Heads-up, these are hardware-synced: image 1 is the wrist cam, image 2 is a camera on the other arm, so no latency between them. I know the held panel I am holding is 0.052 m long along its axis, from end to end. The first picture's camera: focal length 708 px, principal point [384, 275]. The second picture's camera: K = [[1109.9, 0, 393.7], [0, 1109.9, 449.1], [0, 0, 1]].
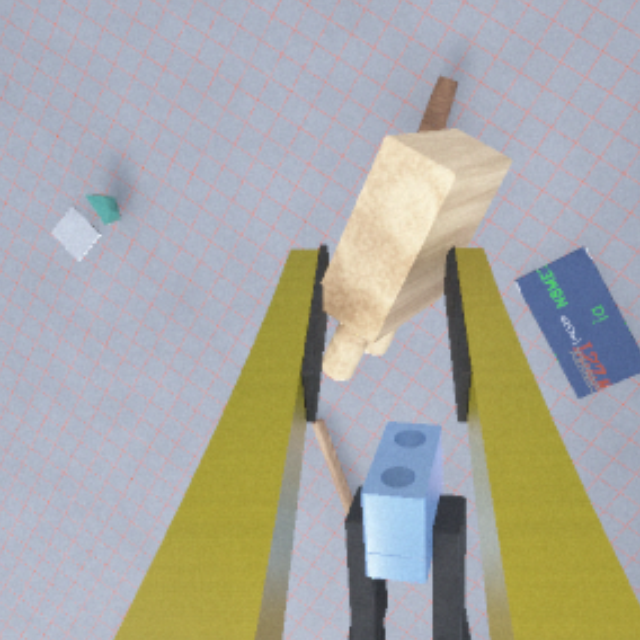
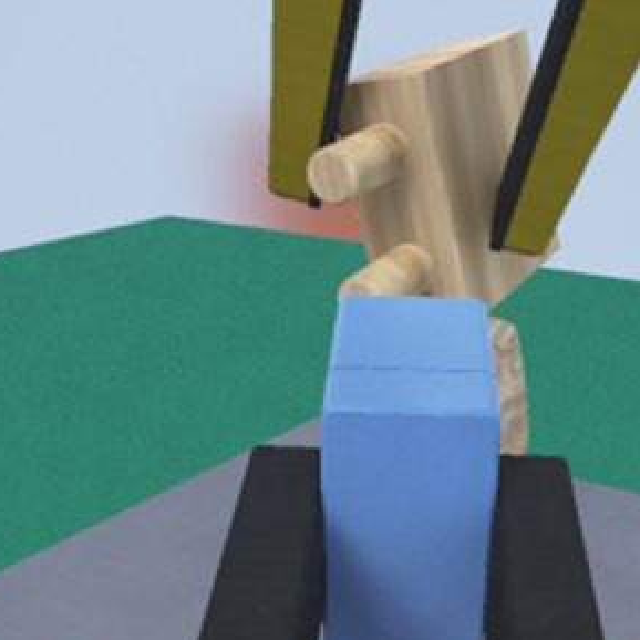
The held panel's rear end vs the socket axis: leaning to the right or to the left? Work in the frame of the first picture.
Right
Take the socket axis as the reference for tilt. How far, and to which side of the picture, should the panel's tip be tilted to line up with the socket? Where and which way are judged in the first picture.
25° to the right
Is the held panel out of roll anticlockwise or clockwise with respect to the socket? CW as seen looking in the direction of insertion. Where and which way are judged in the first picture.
Clockwise
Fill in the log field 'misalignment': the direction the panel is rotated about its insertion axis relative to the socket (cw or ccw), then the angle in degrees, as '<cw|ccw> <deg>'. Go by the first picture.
cw 15
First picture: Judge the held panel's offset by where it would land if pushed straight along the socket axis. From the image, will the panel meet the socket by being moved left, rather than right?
No
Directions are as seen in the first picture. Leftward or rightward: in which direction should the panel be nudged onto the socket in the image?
Rightward
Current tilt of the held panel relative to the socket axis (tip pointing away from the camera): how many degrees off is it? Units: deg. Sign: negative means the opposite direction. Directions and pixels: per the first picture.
7
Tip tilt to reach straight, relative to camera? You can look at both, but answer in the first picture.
7° toward the camera.
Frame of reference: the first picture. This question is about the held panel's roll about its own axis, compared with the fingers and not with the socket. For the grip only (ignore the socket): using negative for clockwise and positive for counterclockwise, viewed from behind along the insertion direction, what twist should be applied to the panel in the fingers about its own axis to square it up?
28°
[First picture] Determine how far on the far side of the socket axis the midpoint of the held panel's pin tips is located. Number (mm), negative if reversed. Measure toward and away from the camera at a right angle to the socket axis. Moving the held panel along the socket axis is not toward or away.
-7.7
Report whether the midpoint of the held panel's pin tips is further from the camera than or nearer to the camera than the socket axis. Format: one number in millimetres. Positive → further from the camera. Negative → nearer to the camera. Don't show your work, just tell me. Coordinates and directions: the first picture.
-7.7
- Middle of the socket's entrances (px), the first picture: [404, 456]
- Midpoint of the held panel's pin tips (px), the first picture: [354, 358]
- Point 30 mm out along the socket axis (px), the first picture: [400, 345]
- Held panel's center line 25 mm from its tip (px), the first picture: [399, 264]
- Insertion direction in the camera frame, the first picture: [0.04, 0.94, 0.33]
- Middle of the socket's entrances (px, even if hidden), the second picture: [407, 434]
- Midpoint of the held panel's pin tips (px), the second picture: [345, 243]
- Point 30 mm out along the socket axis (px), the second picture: [409, 321]
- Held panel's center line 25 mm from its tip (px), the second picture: [431, 191]
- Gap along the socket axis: 31.1 mm
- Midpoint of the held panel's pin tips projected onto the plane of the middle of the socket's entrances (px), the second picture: [328, 346]
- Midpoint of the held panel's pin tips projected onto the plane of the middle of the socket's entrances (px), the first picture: [361, 478]
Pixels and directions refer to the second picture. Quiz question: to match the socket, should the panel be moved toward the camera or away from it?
Away from it
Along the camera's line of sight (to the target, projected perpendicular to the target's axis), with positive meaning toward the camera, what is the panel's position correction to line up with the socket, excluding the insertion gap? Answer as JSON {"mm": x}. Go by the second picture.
{"mm": -9.4}
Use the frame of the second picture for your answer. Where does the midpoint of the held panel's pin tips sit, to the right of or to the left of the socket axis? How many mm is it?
9.0 mm left
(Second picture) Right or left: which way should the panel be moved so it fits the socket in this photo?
right
